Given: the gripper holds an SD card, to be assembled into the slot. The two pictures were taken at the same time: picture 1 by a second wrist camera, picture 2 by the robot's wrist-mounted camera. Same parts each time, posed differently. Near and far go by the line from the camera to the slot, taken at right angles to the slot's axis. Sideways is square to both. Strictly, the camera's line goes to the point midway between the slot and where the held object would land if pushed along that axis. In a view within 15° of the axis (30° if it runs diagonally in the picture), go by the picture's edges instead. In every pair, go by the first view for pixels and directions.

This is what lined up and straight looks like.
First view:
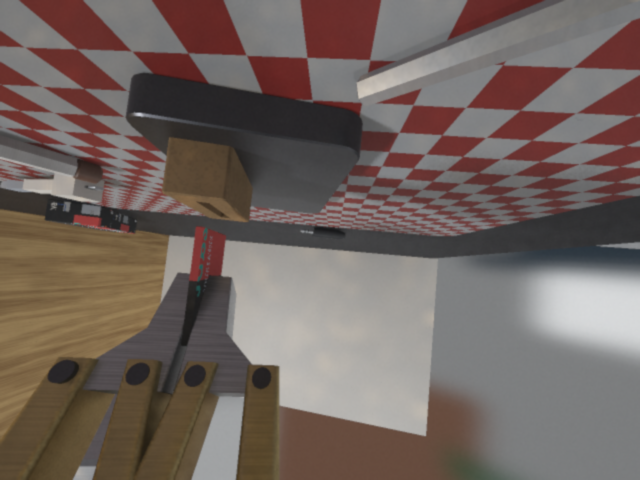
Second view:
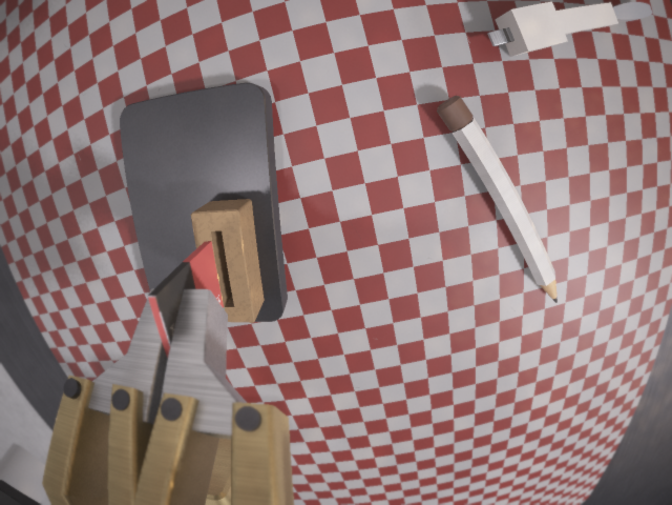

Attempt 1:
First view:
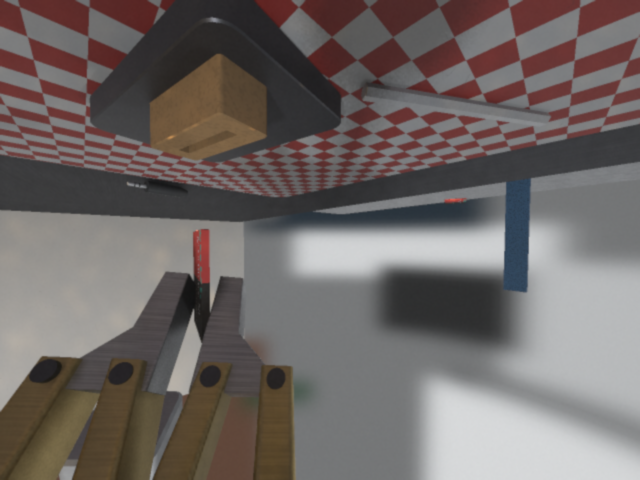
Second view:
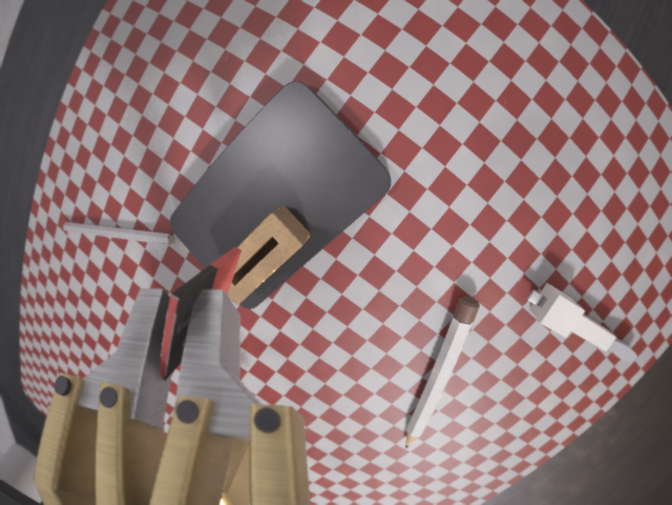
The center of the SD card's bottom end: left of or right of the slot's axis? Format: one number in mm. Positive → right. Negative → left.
-1.8

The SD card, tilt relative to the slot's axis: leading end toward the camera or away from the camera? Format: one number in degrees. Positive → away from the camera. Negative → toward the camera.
0

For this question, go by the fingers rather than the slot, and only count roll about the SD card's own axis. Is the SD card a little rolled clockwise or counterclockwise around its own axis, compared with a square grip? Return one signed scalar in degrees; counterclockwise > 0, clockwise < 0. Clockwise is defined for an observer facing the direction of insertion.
-25
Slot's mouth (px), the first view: (205, 143)
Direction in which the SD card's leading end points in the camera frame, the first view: [0.00, -1.00, -0.03]

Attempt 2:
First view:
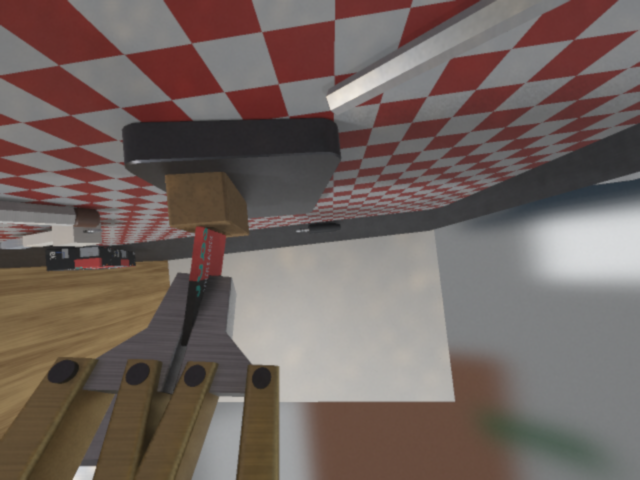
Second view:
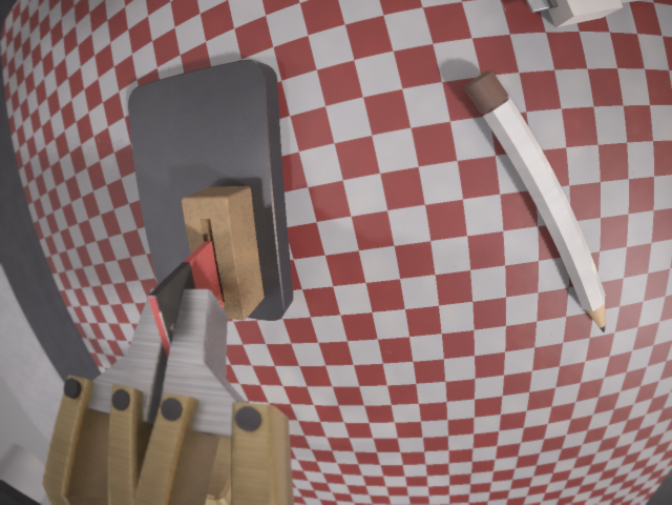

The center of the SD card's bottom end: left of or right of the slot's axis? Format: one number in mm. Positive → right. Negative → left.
-1.6

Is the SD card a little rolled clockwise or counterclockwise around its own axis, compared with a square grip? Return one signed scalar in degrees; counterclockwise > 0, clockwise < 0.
0
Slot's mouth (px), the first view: (218, 232)
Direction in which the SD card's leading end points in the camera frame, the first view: [0.10, -0.99, 0.06]

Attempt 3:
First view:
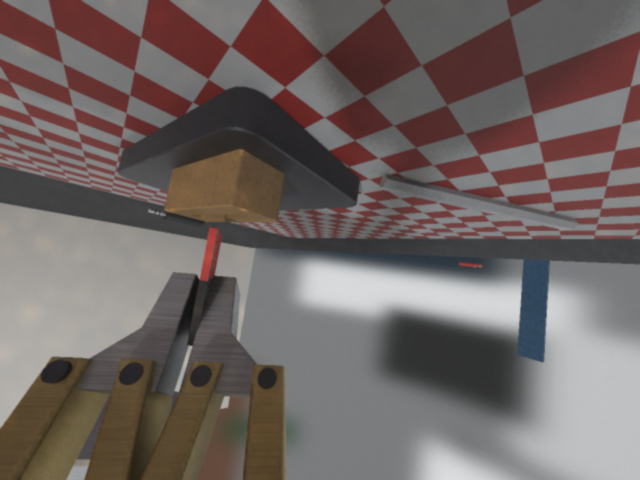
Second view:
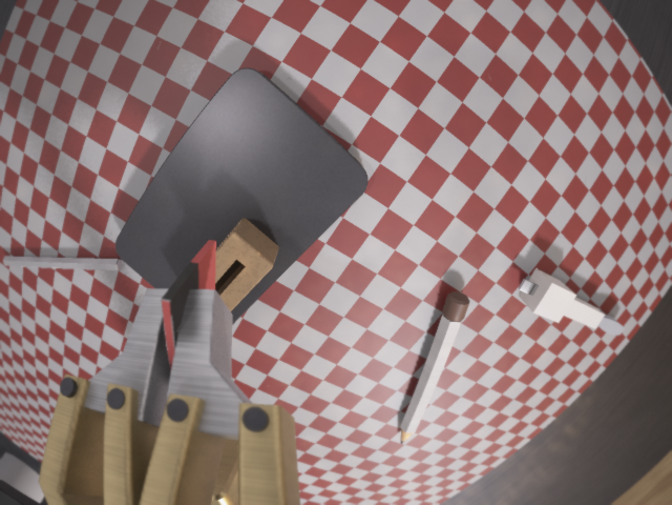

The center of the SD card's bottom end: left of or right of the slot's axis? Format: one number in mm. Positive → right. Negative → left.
0.9

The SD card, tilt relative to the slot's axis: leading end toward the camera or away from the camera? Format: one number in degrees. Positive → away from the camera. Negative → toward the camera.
0

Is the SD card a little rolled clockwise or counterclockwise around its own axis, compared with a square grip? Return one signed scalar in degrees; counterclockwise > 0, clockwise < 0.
-12
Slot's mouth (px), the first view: (216, 216)
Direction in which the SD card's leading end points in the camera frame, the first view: [0.15, -0.98, 0.09]

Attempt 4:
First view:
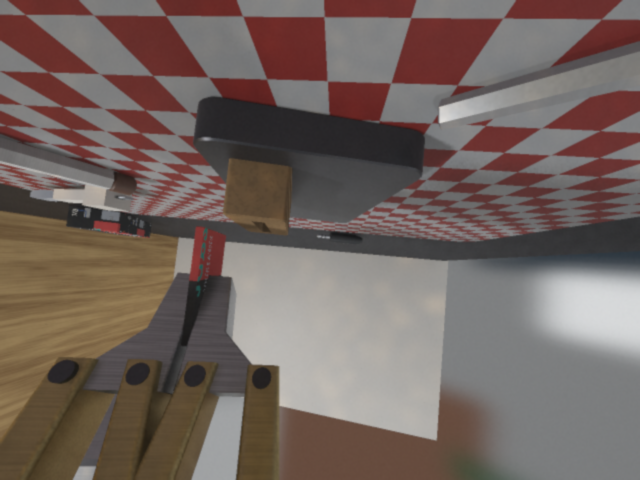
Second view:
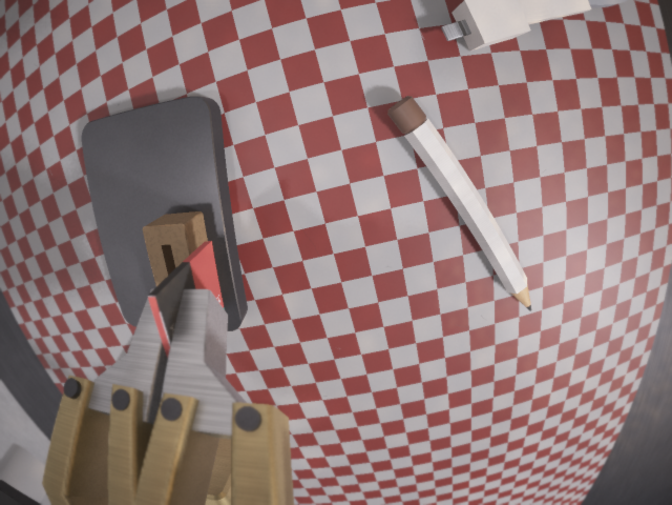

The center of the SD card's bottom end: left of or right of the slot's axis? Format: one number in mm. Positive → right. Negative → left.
-14.8

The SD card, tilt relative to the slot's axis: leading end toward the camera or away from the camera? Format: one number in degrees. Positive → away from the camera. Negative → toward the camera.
0

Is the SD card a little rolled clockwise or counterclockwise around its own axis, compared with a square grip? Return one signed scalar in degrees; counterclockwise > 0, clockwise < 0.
0
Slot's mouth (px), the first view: (263, 227)
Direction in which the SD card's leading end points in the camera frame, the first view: [0.10, -0.99, 0.06]

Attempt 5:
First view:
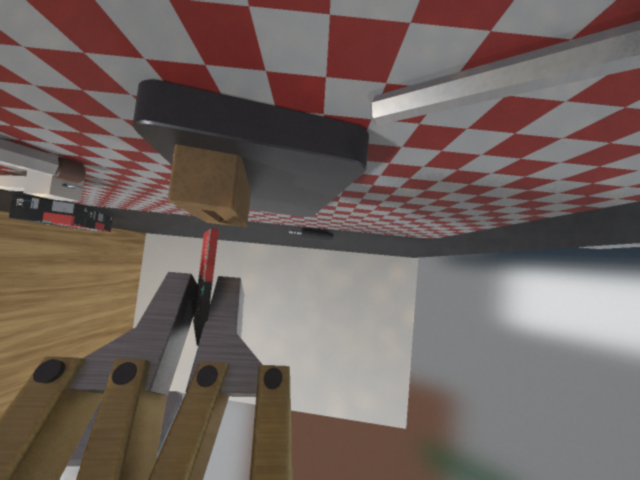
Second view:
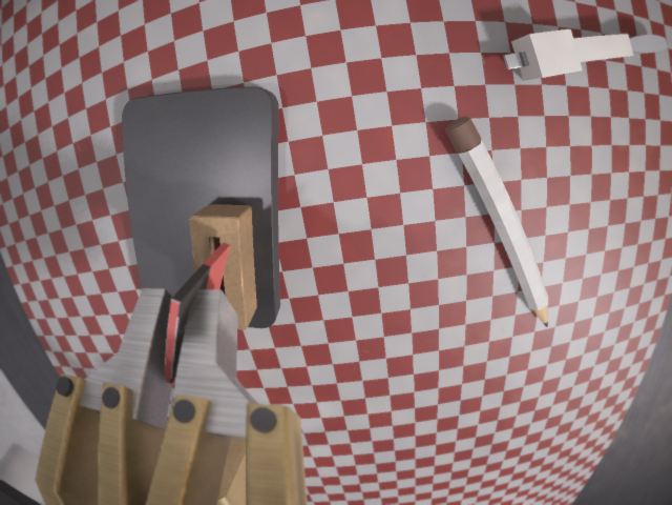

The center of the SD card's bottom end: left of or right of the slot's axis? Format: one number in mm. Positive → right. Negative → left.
-1.5

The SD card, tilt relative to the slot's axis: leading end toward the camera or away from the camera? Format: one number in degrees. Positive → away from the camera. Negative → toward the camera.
0

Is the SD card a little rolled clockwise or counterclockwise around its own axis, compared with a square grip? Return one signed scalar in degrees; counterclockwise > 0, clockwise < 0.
-22
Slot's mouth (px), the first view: (217, 217)
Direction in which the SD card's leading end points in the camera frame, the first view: [0.10, -0.99, 0.06]
